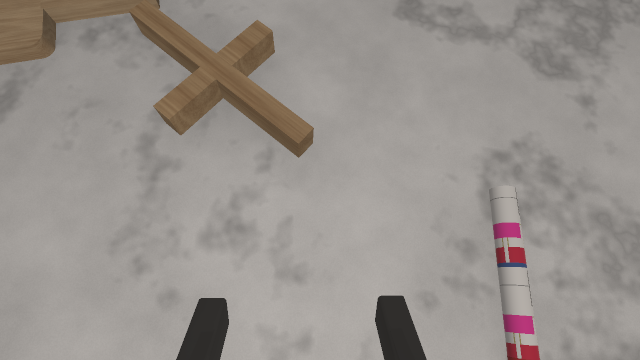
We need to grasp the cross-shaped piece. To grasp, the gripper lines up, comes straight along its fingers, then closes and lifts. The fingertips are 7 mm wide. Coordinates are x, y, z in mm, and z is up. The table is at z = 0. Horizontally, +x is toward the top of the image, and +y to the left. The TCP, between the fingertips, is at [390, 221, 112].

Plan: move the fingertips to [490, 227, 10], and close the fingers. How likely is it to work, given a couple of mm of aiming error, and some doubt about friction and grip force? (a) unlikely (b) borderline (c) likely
a

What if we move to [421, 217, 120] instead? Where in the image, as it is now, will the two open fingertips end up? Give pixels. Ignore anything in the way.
[244, 196] and [387, 197]

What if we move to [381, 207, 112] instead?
[274, 345] and [425, 342]

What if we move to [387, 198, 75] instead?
[306, 317] and [413, 315]
